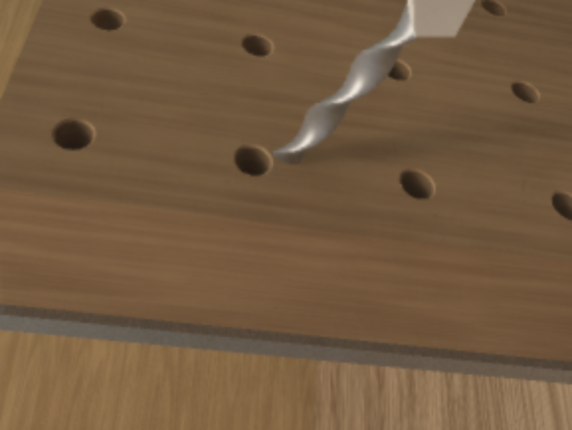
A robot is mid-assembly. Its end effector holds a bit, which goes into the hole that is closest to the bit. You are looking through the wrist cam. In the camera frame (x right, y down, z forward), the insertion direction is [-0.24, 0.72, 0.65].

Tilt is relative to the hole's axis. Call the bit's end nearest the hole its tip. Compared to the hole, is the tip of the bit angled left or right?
Left.

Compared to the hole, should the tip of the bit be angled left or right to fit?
Right.

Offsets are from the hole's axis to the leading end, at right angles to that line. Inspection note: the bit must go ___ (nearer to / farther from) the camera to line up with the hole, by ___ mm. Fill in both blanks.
Nearer to, 2.0 mm

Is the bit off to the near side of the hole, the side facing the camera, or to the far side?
far

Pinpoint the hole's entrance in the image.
(253, 159)

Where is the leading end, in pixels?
(286, 157)

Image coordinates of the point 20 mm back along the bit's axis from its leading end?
(356, 82)

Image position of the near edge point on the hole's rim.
(248, 173)

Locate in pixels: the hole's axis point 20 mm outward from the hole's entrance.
(281, 72)

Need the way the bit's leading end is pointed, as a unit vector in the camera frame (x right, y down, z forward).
[-0.52, 0.63, 0.57]

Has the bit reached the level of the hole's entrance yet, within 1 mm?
Yes

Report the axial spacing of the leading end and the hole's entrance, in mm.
0.9

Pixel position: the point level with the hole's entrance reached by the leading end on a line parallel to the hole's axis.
(285, 161)
